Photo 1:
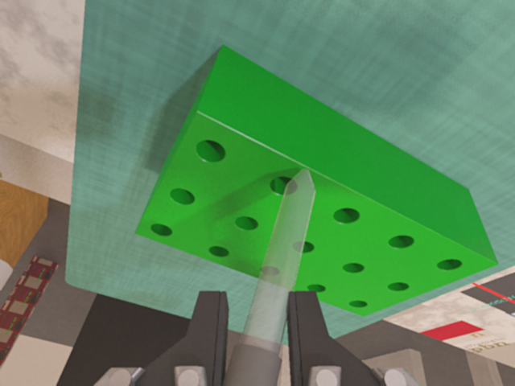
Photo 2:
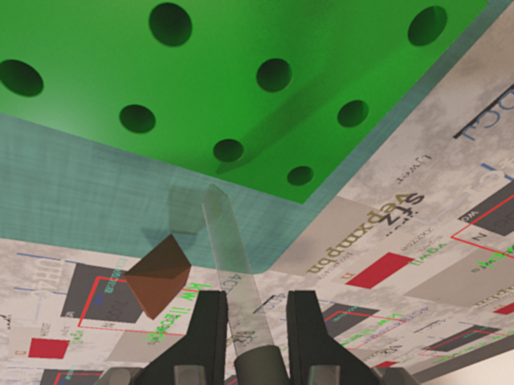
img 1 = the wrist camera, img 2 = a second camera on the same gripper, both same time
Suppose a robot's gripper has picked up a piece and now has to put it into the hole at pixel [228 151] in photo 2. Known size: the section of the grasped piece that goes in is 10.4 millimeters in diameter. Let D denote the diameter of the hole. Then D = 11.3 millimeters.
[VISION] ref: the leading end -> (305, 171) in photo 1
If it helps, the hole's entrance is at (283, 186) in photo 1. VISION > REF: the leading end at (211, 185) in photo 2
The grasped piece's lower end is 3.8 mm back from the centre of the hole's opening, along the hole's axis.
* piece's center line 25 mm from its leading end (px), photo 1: (291, 225)
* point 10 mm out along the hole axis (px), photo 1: (281, 205)
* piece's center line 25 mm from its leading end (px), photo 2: (224, 235)
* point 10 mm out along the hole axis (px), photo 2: (230, 169)
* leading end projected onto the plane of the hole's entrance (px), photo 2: (211, 179)
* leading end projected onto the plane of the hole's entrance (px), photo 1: (305, 164)
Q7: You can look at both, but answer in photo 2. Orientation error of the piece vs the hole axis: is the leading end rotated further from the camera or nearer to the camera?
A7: further
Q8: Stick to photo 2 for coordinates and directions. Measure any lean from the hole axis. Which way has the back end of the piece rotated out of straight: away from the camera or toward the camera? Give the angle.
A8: Toward the camera, 2°
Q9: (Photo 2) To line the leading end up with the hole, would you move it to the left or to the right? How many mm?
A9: right, 7.1 mm
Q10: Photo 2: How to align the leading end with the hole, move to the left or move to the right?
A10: right
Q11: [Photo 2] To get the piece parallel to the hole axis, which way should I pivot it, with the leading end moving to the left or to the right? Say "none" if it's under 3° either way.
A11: right
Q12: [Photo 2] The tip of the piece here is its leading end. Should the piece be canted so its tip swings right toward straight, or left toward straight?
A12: Right
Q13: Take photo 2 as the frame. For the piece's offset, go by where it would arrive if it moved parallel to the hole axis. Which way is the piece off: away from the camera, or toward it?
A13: away
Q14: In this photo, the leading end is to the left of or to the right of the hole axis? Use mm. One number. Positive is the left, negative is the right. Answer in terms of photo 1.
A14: -8.2
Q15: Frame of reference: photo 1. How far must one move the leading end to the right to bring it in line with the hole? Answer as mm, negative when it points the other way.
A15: -8.2
